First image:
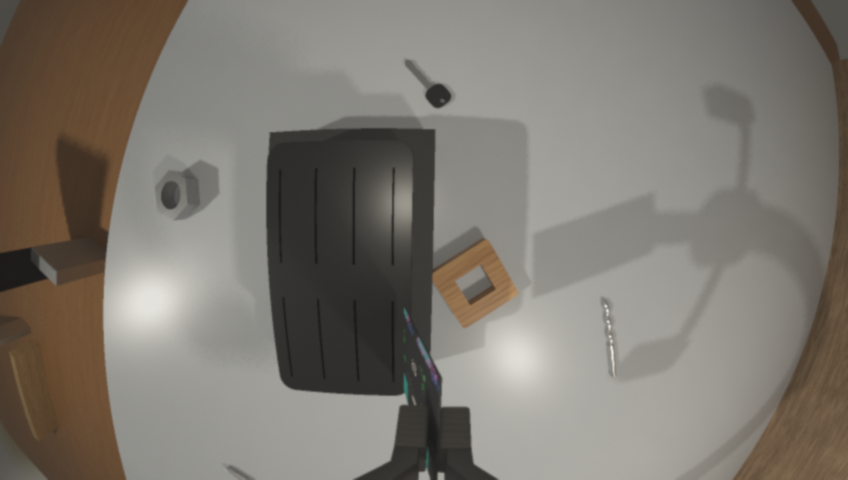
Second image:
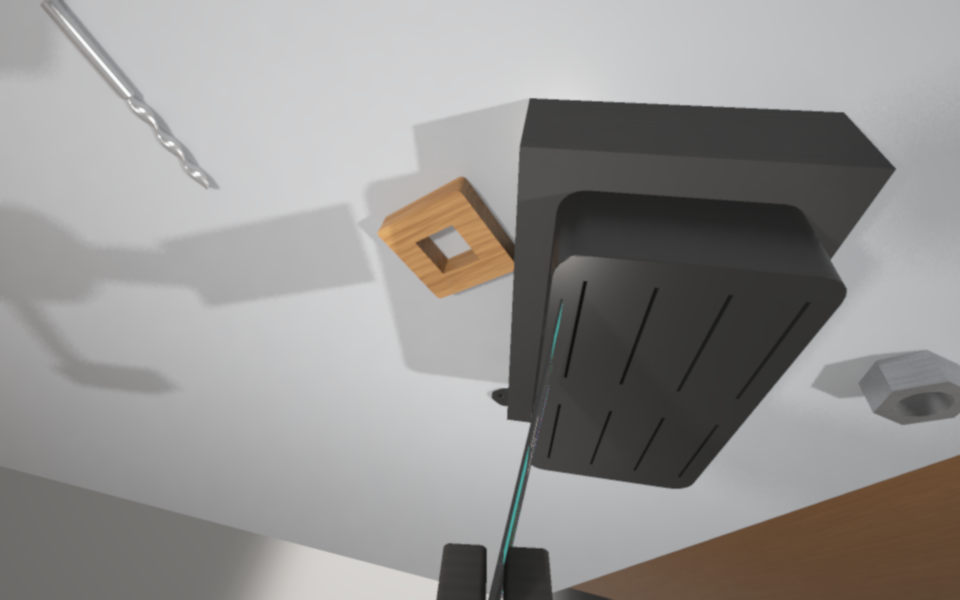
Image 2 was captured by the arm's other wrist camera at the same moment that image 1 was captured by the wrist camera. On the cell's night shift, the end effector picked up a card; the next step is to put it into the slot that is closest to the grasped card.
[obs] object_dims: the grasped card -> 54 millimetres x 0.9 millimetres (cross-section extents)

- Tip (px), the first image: (404, 351)
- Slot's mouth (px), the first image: (392, 343)
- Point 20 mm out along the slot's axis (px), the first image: (391, 358)
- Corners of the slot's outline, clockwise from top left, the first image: (391, 302), (393, 302), (394, 381), (392, 381)
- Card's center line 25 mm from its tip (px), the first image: (411, 370)
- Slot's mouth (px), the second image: (574, 335)
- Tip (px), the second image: (553, 349)
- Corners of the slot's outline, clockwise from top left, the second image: (582, 282), (587, 283), (567, 376), (563, 376)
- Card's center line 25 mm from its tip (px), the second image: (539, 412)
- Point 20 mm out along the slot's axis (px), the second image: (573, 381)
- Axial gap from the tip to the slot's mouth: 8 mm
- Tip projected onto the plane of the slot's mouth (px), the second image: (554, 331)
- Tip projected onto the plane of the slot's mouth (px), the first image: (404, 345)

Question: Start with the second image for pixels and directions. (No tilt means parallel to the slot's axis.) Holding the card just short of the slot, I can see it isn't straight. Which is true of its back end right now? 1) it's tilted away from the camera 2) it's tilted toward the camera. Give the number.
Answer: 1

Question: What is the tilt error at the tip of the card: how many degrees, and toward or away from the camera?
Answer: 1.8° toward the camera

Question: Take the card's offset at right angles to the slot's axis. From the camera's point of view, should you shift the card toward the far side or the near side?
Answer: The far side

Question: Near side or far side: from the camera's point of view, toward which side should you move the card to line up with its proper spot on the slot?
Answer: Far side

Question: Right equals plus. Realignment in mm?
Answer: 7 mm

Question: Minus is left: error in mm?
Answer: -7 mm

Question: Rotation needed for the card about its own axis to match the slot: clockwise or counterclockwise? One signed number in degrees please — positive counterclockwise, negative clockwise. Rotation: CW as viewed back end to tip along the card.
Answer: 0.0

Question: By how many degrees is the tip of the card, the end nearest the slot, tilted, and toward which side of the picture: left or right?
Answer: 7.7° to the right

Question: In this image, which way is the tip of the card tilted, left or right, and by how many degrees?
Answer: Right, 7.7 degrees

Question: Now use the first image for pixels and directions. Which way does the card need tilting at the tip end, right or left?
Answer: Right

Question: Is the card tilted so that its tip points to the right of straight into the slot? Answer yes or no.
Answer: no
